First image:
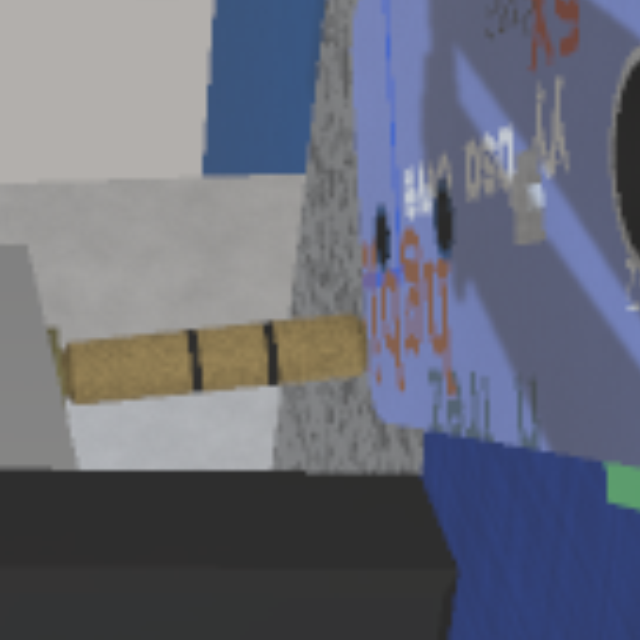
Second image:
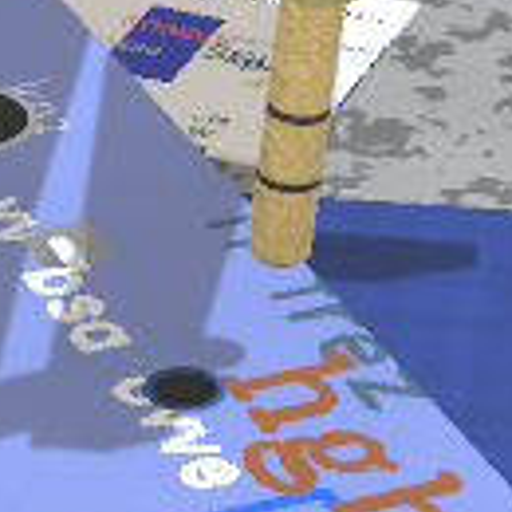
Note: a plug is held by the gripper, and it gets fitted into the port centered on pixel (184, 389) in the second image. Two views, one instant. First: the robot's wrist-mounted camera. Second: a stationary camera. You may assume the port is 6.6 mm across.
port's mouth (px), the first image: (443, 220)
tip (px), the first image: (365, 343)
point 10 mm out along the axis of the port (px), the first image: (345, 223)
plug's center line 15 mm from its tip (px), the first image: (213, 359)
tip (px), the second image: (277, 256)
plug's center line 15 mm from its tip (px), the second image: (295, 123)
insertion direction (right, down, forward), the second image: [-0.02, 0.80, 0.60]
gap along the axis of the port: 9.7 mm
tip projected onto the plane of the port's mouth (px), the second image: (274, 339)
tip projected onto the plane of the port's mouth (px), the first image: (463, 340)
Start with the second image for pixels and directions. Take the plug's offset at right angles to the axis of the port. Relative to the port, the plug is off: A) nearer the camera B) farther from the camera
B
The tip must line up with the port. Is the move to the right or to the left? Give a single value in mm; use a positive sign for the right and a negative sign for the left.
-8.8
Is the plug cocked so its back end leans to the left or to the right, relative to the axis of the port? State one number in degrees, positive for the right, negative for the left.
5
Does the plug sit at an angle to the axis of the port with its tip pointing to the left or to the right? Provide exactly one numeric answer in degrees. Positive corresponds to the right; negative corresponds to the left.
-5
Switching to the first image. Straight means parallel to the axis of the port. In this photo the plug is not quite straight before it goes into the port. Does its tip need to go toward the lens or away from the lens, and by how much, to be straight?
Away from the lens, 2°
